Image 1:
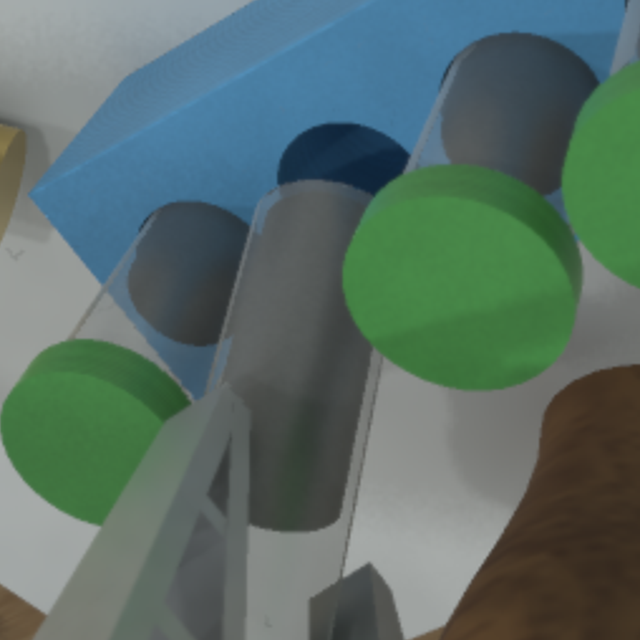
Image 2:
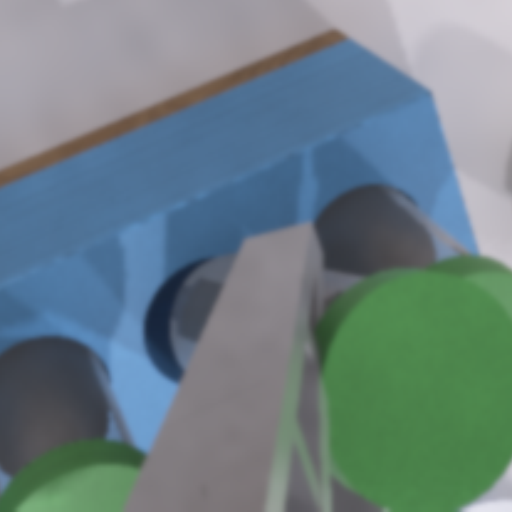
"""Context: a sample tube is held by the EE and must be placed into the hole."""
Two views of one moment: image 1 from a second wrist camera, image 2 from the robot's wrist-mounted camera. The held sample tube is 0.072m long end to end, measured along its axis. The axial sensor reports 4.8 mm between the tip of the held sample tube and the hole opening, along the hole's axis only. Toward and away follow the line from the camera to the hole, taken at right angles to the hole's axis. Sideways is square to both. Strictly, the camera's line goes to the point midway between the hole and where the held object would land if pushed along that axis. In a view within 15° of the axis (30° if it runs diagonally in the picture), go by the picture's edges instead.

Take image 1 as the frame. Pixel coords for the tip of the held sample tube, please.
(330, 224)

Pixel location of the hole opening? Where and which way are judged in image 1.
(352, 190)

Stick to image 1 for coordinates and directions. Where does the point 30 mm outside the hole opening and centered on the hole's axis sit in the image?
(285, 325)

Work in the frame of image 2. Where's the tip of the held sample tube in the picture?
(233, 322)

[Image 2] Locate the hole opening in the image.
(210, 322)

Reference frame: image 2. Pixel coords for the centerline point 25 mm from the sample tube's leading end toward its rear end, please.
(285, 340)

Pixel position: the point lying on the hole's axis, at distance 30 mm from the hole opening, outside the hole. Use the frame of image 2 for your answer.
(268, 415)

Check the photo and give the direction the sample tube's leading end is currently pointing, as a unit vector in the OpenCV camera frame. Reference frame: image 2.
[-0.35, 0.17, 0.92]

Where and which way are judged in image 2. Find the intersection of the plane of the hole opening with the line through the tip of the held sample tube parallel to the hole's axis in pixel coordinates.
(224, 309)

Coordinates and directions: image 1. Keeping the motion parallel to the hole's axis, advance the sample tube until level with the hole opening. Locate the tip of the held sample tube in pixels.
(340, 204)

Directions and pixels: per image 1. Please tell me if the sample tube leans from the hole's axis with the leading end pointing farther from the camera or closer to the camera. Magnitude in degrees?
15° closer

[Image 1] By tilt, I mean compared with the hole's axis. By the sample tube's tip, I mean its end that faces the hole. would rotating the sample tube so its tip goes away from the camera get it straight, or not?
yes

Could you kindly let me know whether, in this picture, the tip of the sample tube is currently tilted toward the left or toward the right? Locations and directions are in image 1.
The tip is tilted toward the left.

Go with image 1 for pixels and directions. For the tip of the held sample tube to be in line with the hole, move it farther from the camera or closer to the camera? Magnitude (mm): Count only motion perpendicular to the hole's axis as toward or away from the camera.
3.0 mm closer

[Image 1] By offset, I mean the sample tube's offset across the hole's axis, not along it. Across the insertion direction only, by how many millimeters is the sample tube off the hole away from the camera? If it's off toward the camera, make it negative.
+3.0 mm

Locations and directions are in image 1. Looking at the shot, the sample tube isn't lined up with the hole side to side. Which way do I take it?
Right

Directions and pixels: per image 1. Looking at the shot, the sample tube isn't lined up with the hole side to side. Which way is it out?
Left
